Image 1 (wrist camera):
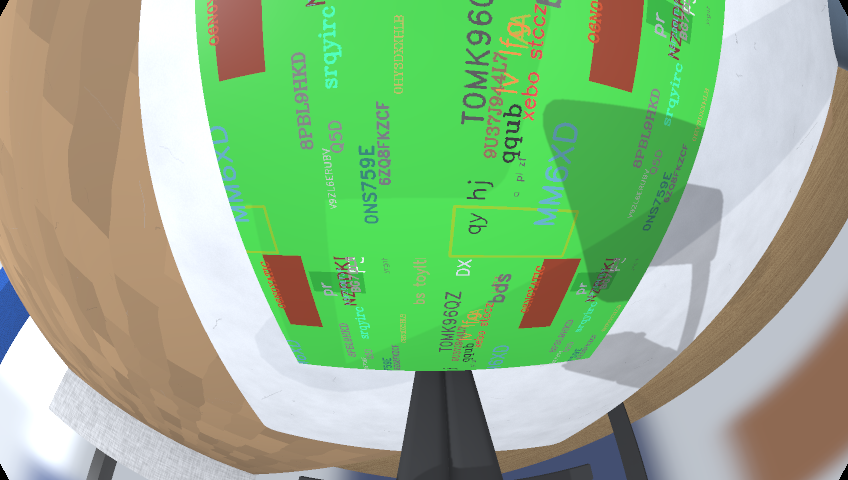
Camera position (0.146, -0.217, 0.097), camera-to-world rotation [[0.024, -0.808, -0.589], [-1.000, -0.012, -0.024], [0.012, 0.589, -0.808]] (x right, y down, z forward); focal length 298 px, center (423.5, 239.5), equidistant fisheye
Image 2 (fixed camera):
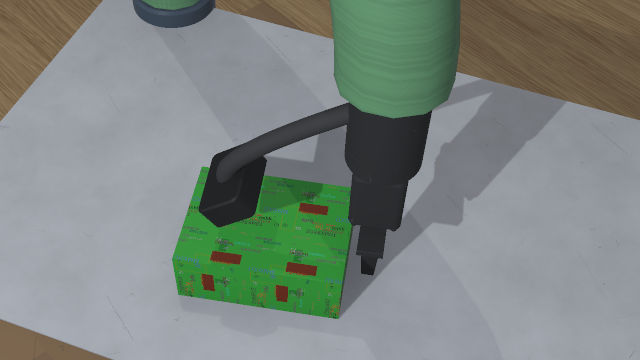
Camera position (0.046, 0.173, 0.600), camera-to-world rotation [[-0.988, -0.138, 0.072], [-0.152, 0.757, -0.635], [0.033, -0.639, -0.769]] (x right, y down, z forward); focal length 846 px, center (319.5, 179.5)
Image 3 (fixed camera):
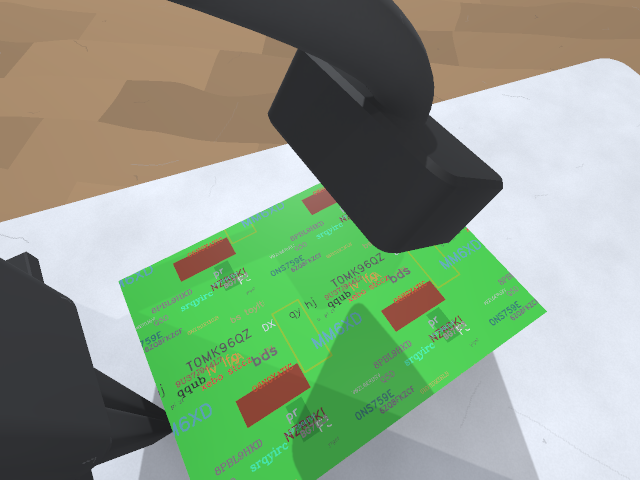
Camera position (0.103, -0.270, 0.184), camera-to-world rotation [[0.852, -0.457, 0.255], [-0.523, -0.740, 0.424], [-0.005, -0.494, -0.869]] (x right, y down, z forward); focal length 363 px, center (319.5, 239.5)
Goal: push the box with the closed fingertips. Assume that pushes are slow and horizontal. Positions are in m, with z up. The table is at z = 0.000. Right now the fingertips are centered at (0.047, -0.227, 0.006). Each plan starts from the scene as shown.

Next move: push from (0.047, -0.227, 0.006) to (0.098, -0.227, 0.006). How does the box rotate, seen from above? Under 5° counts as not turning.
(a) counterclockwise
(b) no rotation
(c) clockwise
b

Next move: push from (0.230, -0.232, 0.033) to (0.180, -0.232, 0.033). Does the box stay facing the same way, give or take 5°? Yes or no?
Yes

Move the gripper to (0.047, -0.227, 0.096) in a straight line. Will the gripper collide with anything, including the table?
No.

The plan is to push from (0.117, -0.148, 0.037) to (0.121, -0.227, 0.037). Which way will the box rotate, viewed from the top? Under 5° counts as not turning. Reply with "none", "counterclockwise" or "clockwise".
counterclockwise

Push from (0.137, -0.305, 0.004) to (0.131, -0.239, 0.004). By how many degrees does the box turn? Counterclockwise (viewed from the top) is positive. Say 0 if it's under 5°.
0

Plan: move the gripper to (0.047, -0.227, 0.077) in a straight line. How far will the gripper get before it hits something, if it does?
All the way

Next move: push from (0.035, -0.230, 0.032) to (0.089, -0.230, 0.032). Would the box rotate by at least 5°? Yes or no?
No

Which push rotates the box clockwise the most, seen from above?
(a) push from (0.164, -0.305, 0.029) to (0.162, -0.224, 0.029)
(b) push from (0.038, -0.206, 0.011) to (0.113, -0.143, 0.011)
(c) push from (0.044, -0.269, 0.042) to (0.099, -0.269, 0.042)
(b)

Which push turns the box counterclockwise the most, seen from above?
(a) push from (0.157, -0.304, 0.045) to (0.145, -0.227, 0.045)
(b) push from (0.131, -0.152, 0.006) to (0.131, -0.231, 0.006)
(a)

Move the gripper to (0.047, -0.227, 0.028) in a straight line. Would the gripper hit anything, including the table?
No

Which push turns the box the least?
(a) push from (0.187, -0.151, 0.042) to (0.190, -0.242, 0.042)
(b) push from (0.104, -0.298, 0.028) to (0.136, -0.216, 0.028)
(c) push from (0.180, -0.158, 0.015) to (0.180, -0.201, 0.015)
(b)

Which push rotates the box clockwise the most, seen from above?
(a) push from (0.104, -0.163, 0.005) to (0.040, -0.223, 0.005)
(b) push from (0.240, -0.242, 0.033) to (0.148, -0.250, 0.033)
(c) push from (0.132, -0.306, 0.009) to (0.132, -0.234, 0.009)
(b)
